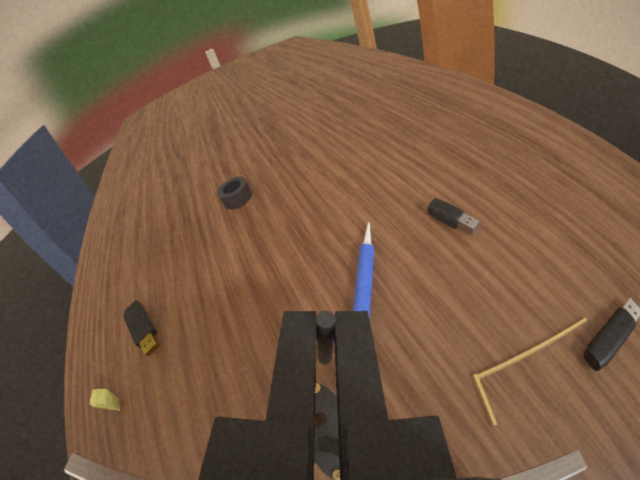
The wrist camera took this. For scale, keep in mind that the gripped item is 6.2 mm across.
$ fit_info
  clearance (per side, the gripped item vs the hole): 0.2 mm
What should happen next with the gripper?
Swing the gripped item's back end 14° left, pivoting on its tip. Move the gripped item 6.7 mm left and 24.1 mm down in the image. Then push it straight in.
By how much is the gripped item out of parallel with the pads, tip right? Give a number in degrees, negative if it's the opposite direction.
0
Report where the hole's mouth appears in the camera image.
[319, 419]
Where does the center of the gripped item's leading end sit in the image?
[324, 357]
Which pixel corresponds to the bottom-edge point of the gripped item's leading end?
[324, 364]
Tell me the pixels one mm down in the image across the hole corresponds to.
2.1
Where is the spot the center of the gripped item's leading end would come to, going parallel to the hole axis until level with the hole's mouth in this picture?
[333, 368]
